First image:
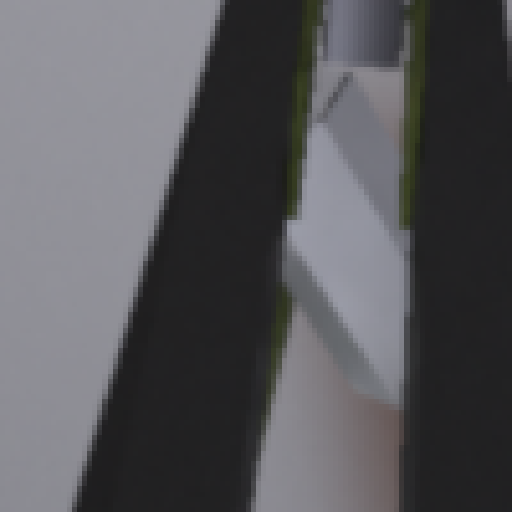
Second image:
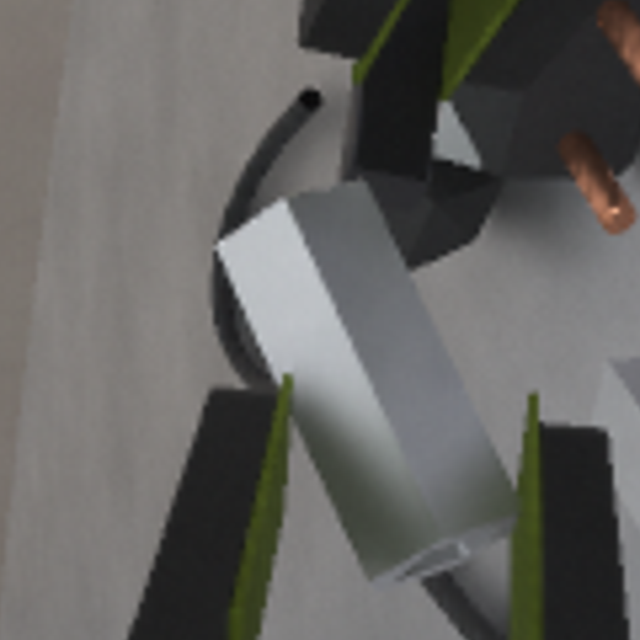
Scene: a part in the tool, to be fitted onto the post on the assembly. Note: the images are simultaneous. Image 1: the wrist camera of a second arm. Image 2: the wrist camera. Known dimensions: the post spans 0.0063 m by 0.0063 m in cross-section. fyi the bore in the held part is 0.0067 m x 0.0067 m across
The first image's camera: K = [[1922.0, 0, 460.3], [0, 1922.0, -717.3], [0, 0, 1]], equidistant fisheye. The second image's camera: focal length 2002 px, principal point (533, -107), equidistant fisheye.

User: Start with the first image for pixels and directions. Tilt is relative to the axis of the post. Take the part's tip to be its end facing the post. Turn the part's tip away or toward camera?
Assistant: toward
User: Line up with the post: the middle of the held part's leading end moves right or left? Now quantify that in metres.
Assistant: Right, 0.0067 m
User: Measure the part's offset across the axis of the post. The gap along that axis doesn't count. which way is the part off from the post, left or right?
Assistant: left
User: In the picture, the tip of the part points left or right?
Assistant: left
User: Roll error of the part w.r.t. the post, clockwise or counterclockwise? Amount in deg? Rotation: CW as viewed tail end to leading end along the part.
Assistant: Clockwise, 11.3°
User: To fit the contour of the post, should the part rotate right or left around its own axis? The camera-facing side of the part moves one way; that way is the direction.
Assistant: Left
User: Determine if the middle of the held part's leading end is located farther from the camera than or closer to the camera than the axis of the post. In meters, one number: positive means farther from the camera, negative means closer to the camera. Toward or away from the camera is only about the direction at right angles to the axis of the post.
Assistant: -0.0021
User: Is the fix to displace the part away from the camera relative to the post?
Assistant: Yes
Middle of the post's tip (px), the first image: (362, 46)
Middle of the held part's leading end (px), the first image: (273, 107)
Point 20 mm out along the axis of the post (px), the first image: (347, 242)
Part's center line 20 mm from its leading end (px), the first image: (386, 291)
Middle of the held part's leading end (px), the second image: (295, 224)
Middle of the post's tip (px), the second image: (382, 190)
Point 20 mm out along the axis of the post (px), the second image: (351, 433)
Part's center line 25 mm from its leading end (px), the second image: (434, 521)
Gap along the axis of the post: 0.0052 m
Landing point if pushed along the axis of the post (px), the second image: (304, 161)
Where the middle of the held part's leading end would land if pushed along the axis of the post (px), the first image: (277, 53)
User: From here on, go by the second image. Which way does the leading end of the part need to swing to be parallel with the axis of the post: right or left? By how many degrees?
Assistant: Right, 31.0°
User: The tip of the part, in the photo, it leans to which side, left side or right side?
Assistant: left
